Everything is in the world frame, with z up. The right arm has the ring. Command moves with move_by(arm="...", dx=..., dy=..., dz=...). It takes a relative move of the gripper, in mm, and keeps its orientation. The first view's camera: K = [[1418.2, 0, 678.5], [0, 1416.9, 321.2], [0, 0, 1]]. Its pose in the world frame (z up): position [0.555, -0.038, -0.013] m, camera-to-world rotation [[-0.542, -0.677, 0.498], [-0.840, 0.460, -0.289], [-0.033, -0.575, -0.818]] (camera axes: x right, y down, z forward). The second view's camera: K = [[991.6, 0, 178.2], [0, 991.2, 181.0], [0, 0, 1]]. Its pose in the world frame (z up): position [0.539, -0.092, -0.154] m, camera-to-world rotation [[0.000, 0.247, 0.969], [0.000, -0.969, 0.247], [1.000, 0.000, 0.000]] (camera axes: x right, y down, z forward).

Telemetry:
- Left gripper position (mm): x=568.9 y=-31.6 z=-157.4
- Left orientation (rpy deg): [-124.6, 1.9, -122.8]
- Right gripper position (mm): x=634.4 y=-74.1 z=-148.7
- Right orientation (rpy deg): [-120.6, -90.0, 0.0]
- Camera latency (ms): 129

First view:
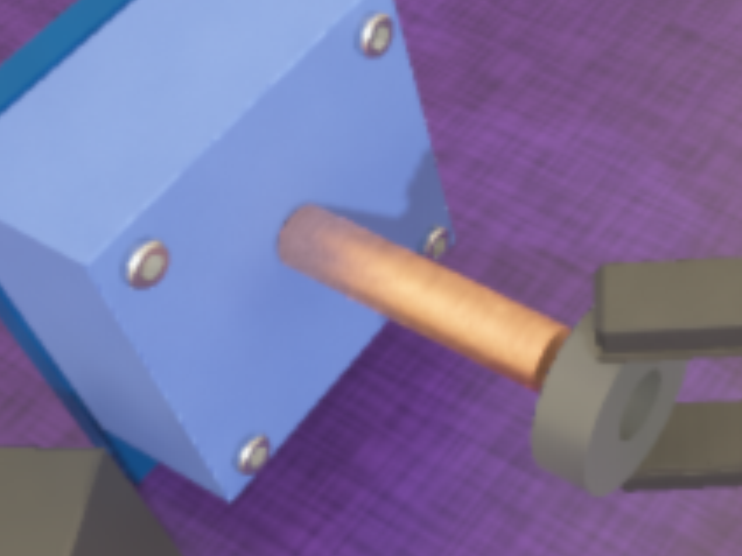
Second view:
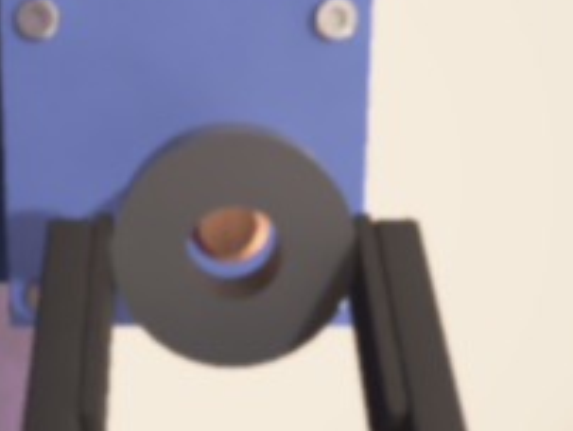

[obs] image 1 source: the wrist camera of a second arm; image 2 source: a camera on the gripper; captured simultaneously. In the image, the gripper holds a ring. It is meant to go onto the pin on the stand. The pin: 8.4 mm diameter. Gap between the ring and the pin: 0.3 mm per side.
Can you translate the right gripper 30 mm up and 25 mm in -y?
move_by(arm="right", dx=0.0, dy=-25.0, dz=30.0)
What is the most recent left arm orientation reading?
[-124.6, 1.9, -122.8]
